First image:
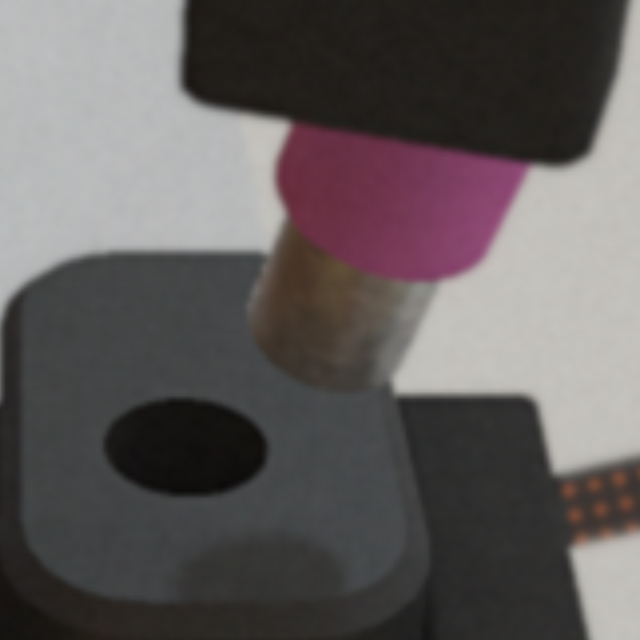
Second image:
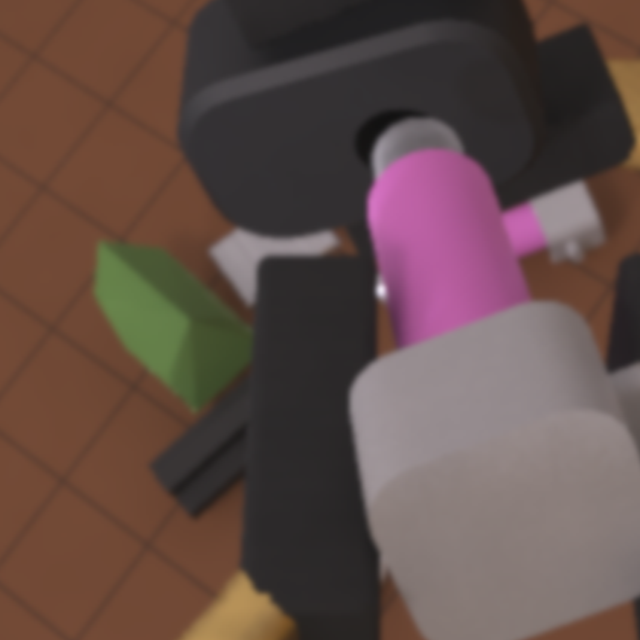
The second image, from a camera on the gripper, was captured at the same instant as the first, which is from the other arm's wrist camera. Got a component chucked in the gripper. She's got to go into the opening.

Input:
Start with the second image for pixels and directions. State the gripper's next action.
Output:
Tilt the component's rear end 6° left and 15° farther from the camera, pivoting on its tip. Move the component 2 mm left and 7 mm farther from the camera. Then slide it straight in.
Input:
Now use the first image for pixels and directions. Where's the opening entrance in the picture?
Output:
(185, 446)
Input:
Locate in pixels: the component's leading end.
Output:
(324, 335)
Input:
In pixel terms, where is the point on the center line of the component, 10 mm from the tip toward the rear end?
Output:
(386, 194)
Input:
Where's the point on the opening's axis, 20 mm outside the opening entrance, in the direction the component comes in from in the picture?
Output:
(201, 131)
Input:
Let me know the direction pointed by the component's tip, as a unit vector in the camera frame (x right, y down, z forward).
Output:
[-0.22, 0.69, 0.69]
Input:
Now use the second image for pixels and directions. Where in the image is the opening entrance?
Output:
(399, 143)
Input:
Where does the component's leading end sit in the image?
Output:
(417, 156)
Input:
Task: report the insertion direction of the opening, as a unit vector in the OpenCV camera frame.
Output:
[-0.01, -0.69, 0.73]
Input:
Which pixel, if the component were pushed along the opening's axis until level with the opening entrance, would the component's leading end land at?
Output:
(415, 86)
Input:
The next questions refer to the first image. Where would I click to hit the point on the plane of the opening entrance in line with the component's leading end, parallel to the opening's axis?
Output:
(310, 490)
